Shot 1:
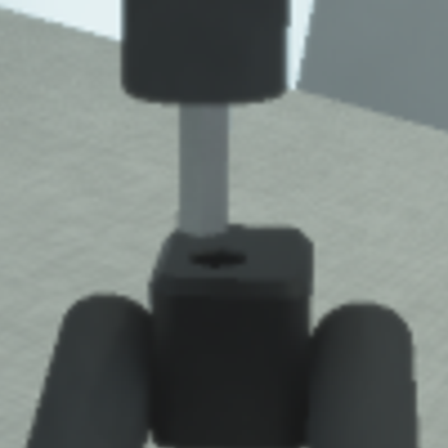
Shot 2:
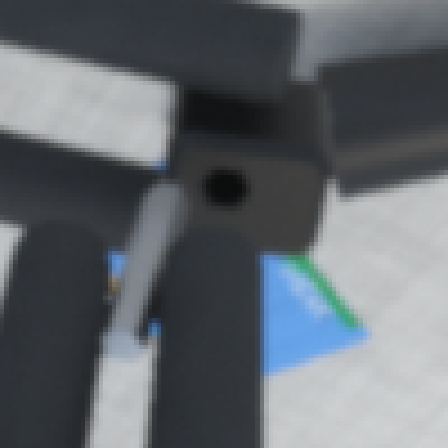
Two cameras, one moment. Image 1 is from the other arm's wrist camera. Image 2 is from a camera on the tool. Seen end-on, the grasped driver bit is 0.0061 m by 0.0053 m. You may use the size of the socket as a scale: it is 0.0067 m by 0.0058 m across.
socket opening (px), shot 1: (217, 257)
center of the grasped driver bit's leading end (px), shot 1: (203, 228)
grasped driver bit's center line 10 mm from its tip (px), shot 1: (204, 144)
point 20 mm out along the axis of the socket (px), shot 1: (218, 89)
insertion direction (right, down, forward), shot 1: [0.00, 0.94, 0.34]
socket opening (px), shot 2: (225, 189)
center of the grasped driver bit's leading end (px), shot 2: (168, 199)
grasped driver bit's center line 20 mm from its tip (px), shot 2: (140, 284)
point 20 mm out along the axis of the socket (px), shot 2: (221, 272)
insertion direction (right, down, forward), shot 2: [0.10, -0.55, 0.83]
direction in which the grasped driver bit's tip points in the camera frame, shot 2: [0.21, -0.54, 0.81]
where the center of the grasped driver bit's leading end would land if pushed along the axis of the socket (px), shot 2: (170, 175)
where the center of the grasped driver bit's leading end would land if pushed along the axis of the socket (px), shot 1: (202, 279)
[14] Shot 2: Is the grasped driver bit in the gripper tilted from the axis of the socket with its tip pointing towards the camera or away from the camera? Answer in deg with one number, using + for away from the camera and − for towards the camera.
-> -1
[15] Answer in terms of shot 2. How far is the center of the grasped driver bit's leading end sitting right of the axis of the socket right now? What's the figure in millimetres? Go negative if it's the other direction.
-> -8
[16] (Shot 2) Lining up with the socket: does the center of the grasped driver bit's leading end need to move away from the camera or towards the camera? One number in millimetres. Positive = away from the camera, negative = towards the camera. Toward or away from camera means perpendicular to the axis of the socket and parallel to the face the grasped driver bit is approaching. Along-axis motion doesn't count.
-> 2
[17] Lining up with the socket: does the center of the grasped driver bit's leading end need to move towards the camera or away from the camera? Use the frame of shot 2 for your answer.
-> away
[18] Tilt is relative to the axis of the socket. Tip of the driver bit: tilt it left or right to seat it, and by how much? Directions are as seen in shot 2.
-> Left by 7°
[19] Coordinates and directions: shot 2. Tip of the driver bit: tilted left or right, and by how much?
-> Right by 7°
